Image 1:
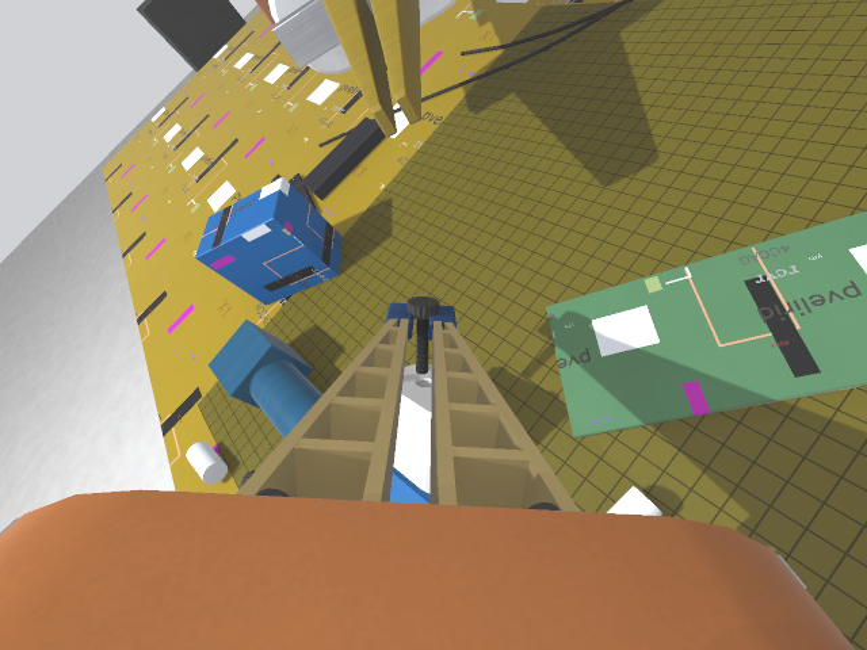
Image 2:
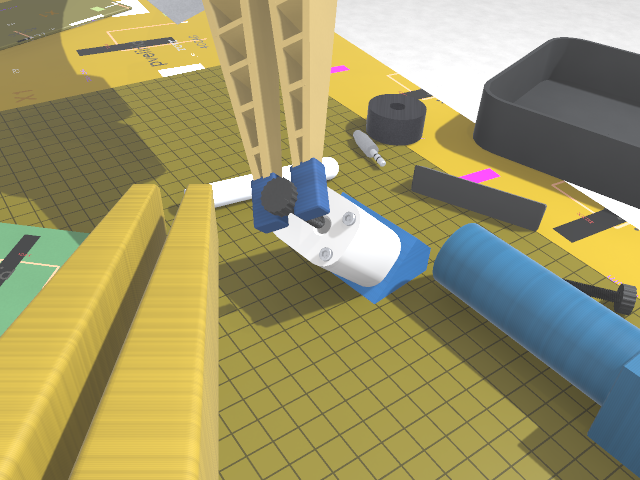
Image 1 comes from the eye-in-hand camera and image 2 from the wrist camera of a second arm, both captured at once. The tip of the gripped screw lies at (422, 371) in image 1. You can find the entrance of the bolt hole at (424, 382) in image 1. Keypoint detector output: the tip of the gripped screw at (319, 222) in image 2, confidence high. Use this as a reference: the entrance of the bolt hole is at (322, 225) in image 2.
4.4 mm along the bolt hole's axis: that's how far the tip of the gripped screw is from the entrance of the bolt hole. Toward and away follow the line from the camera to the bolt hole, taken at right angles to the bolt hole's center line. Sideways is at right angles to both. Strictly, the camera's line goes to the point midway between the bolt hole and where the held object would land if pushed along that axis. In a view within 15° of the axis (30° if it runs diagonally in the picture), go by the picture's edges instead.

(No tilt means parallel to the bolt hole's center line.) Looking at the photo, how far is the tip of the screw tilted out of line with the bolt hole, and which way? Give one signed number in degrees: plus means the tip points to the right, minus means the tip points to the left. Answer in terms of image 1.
2°
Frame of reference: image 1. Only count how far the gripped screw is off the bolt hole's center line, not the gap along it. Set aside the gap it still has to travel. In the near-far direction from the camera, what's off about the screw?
It's too far from the camera.
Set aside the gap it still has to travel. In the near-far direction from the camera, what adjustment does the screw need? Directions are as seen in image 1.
Move it nearer the camera.
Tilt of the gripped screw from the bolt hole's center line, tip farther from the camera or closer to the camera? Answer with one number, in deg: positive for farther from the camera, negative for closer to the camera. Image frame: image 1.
0
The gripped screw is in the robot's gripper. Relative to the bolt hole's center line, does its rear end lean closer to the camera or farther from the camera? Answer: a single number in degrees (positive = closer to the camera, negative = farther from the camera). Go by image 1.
0
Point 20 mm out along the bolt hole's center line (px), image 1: (427, 337)
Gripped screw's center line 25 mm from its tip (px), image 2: (283, 199)
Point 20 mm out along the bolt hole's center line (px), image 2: (292, 208)
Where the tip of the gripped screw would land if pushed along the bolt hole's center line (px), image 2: (325, 225)
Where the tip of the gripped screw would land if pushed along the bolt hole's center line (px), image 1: (421, 381)
